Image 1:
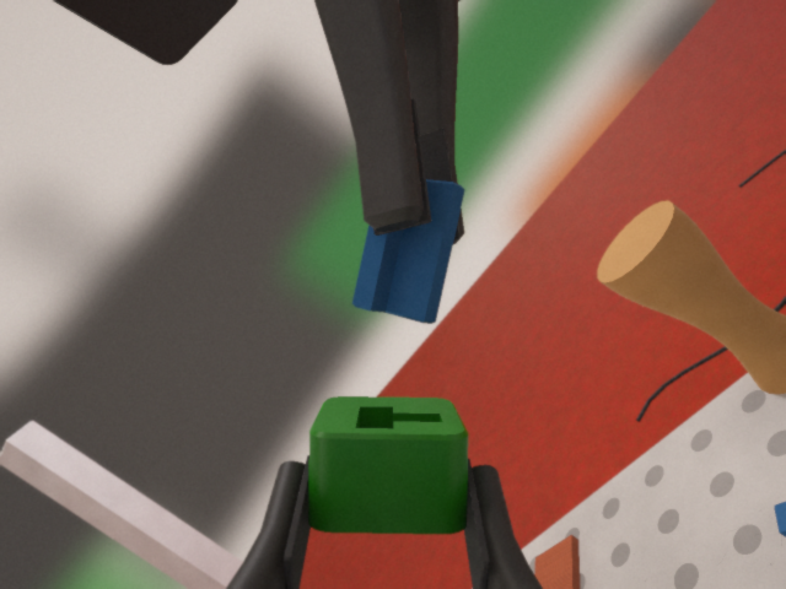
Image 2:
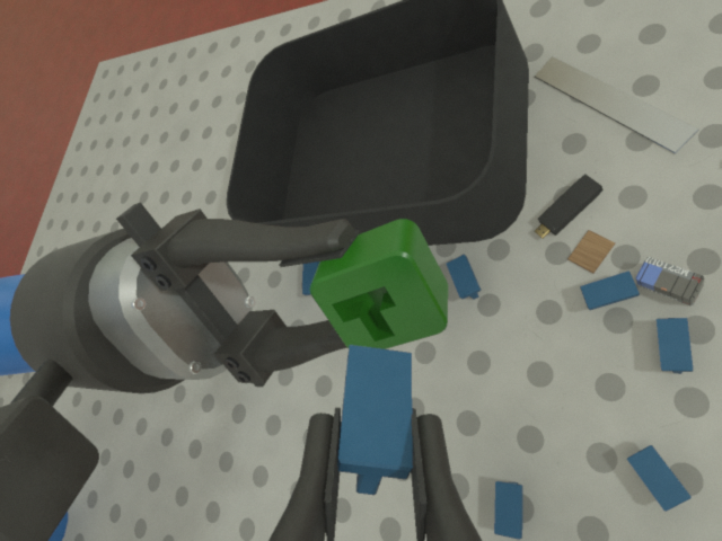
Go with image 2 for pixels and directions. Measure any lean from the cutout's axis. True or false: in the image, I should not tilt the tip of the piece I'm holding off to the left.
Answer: True

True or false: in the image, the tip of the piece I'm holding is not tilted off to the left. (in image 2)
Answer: False

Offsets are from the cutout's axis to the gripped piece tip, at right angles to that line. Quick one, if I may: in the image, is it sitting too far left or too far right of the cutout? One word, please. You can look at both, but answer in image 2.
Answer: right

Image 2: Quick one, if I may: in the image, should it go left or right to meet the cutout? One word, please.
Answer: left

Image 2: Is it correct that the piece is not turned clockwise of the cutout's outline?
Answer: No

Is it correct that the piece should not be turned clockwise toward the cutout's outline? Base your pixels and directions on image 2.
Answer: Yes

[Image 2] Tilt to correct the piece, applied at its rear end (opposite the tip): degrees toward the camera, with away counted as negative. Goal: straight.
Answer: 10°

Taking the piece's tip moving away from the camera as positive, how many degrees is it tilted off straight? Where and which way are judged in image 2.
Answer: -10°

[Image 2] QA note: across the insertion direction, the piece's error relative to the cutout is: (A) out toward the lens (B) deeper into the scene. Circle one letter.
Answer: A

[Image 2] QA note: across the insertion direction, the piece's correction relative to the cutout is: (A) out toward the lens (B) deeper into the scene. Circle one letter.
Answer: B

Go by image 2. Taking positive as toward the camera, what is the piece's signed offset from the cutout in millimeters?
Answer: +2.6 mm
